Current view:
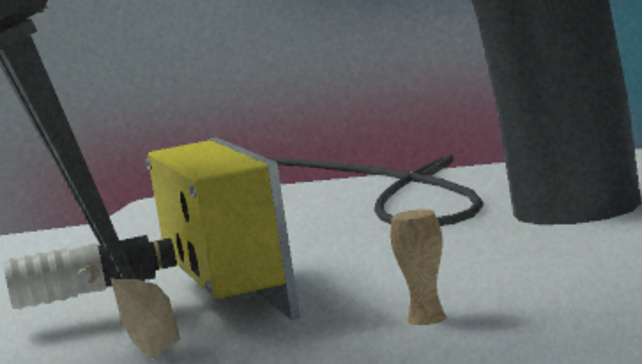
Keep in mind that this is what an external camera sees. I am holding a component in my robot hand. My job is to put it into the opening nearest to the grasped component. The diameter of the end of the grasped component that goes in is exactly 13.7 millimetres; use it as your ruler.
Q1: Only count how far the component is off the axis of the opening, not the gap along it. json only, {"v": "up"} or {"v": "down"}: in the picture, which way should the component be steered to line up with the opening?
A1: {"v": "up"}
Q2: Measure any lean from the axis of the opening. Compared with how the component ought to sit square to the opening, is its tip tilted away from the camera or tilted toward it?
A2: Toward it
